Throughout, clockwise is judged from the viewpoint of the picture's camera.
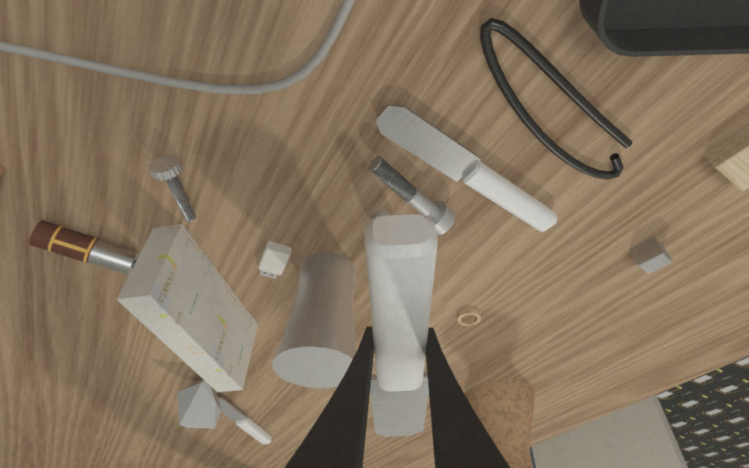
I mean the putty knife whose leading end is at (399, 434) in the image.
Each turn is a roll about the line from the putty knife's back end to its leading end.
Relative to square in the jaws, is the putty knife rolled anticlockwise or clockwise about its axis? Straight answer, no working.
anticlockwise
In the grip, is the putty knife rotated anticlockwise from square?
yes
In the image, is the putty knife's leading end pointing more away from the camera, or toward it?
away
